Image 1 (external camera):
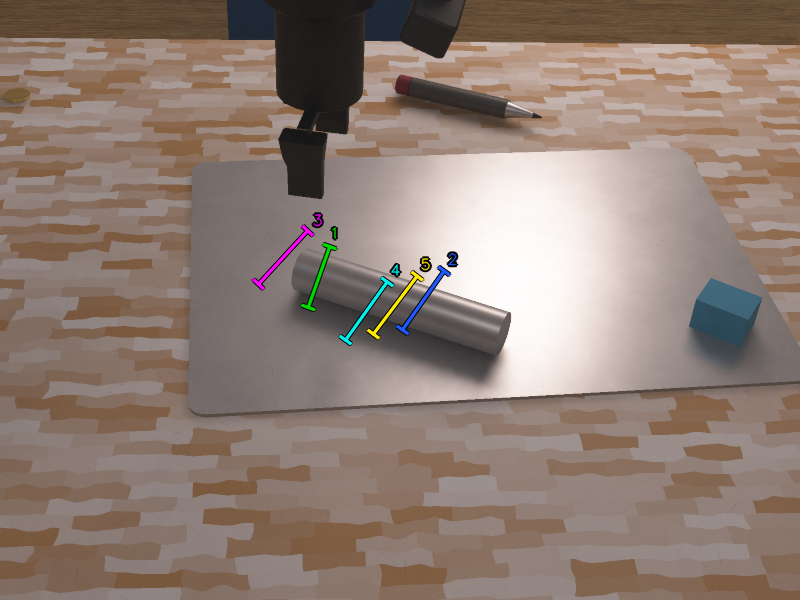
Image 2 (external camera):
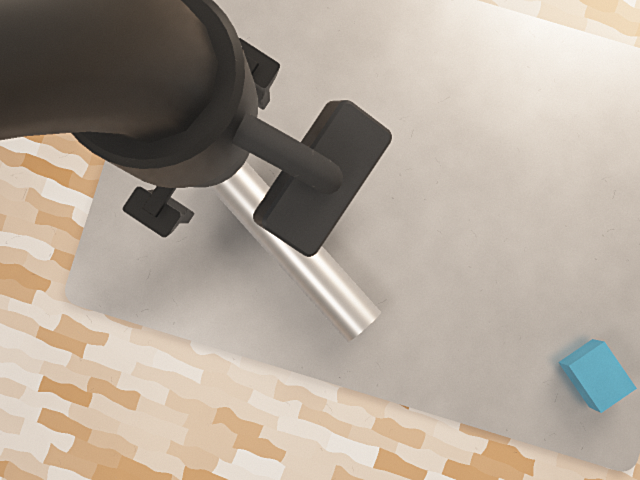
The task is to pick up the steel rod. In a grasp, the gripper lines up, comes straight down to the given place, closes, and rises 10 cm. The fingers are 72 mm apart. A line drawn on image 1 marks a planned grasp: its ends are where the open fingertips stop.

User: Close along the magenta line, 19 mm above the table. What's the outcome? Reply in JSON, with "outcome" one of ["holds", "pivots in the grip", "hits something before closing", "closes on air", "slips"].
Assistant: {"outcome": "closes on air"}
